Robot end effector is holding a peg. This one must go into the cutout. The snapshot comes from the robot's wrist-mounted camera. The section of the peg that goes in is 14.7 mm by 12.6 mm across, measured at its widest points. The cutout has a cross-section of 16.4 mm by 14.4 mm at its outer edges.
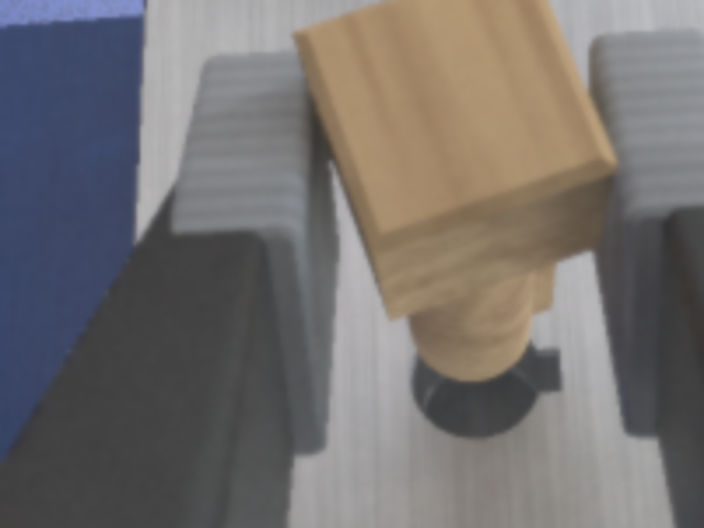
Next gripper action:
Swing the peg's back end 6° to the far side, pivoting on its tip. Roll it 17° clockwise, as seen from its back end. Shift the peg 2.3 mm to the near side. Then slide it straight in.
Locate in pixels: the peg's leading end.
(470, 321)
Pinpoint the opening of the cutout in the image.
(475, 375)
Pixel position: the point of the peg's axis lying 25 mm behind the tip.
(464, 245)
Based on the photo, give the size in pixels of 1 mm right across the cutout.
9.2
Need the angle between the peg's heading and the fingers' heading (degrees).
52
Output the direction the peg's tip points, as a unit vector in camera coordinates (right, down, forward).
[0.04, 0.32, 0.95]
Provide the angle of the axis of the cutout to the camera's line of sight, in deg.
20
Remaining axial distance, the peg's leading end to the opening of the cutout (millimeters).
9.9 mm
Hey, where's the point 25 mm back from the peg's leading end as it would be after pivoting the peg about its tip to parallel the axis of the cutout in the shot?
(454, 217)
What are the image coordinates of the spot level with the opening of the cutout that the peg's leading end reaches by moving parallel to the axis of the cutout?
(475, 354)
